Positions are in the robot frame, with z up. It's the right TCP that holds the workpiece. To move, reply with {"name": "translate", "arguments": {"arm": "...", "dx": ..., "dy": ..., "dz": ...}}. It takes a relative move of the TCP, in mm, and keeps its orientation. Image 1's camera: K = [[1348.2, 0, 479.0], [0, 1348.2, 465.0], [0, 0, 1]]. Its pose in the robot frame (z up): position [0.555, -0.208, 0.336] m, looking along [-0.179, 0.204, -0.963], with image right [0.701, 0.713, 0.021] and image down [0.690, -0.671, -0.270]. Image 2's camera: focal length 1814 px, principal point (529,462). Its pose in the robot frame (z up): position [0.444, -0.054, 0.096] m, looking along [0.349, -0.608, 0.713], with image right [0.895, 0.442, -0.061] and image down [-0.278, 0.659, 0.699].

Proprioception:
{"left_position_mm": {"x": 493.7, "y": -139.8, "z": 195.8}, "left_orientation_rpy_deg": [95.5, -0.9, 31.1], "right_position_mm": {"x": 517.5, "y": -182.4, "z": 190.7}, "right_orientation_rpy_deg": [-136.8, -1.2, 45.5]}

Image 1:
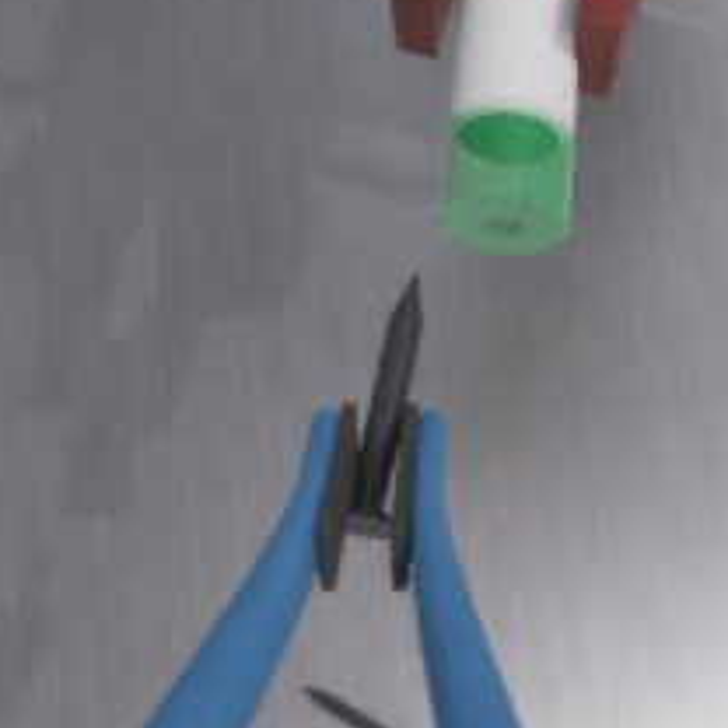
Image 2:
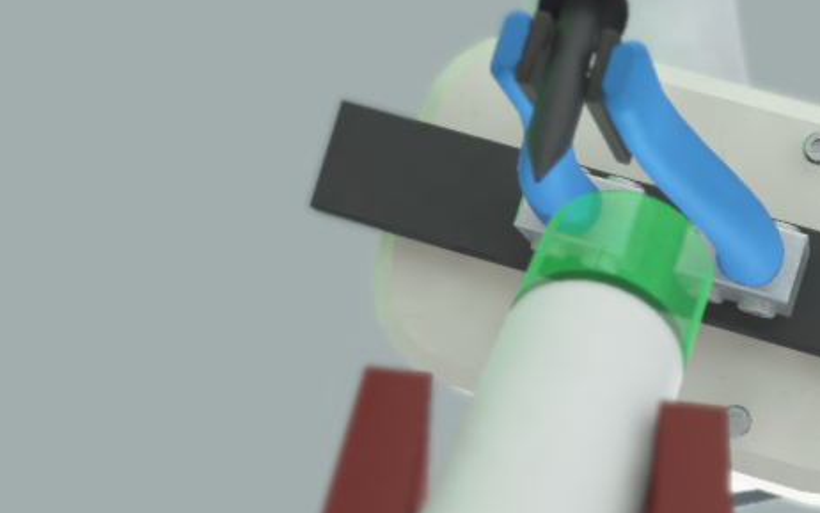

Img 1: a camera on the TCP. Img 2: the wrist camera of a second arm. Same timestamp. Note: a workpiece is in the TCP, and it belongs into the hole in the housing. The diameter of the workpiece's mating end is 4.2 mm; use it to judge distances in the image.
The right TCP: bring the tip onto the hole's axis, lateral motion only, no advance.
{"name": "translate", "arguments": {"arm": "right", "dx": 7.2, "dy": 6.4, "dz": 2.1}}
